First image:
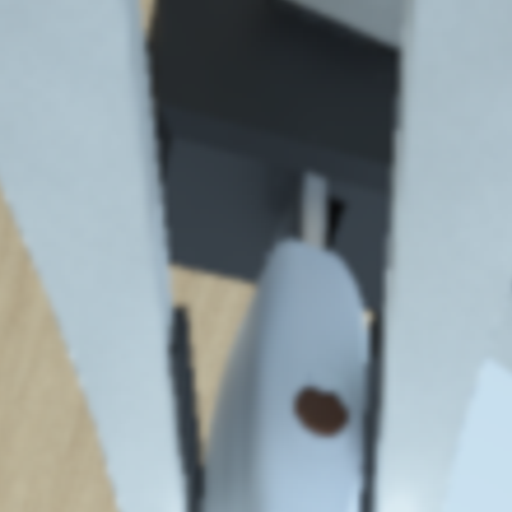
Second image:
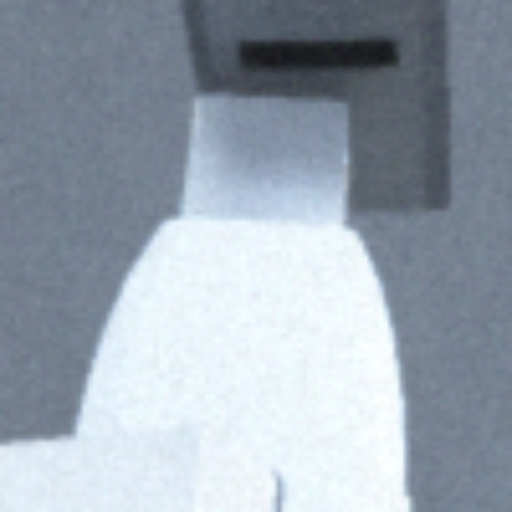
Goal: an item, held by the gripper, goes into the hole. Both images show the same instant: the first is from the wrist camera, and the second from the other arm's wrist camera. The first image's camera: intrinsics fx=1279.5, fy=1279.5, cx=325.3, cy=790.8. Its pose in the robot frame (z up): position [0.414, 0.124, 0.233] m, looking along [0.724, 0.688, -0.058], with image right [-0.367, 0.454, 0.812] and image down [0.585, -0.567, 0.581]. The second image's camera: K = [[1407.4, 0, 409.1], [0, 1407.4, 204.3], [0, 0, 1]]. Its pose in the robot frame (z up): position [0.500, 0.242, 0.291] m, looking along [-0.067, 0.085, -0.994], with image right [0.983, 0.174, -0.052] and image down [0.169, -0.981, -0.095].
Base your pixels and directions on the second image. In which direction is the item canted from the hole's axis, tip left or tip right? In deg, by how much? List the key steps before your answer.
Tip at (272, 108)
20 mm back along its center line: (253, 333)
If it were straight, that would be at (254, 323)
The difference has a component of 0.7 px left
At about 14.81 px/mm, that's 0.7 / 14.81 = 0.0 mm
Its tail end leans asin(0.0 / 20) = 0° that way
Answer: 0 degrees
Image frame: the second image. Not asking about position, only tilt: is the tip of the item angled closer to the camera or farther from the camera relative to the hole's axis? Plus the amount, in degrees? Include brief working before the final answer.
If it were straight, the item would be seen about 47° from end-on
It's seen about 50° from end-on
Its tail end leans 50 - 47 = 3° farther from the camera, so its tip points closer to the camera
Answer: closer, 3 degrees
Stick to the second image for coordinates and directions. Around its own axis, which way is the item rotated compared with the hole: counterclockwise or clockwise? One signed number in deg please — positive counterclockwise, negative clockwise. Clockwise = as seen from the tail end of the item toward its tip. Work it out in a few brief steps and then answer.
Across its tip, its midline runs from (200, 104) to (345, 112)
Matched to the hole, that would run from (200, 109) to (345, 108)
So it's rolled about 6° clockwise
Answer: -6
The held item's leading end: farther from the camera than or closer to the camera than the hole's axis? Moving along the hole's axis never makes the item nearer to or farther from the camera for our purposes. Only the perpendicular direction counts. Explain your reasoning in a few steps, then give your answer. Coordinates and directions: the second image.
The second image: tip at (272, 108), hole at (318, 54)
The first image: tip at (296, 217), hole at (319, 241)
Let g be the gap along the axis, d the offset away from the second image's camera, and s the offset to the right in the second image
s ≈ -3.1 mm
In the second image it looks 4.3 mm out along the axis: 0.7 g + 0.71 d + 0.02 s = 4.3
In the first image it looks -2.6 mm out along the axis: 0.63 g - 0.35 d + 0.69 s = -2.6
Solving: g = 1.7 mm, d = 4.4 mm
Answer: farther
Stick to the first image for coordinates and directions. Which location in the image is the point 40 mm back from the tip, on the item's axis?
(280, 488)
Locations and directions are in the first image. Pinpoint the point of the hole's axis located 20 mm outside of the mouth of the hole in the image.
(324, 368)
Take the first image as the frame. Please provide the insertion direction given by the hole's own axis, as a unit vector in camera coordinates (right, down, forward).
[-0.03, -0.89, 0.46]
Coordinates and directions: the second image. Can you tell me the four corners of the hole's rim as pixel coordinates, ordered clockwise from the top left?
(236, 41), (397, 38), (398, 67), (241, 70)
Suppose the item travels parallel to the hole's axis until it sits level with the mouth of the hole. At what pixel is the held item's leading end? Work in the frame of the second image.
(274, 92)
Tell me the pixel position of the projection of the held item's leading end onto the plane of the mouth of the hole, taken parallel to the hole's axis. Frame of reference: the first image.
(296, 206)
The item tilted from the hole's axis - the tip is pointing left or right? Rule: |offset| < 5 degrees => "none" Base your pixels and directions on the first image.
none
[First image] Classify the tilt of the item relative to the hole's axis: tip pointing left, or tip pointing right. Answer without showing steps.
right
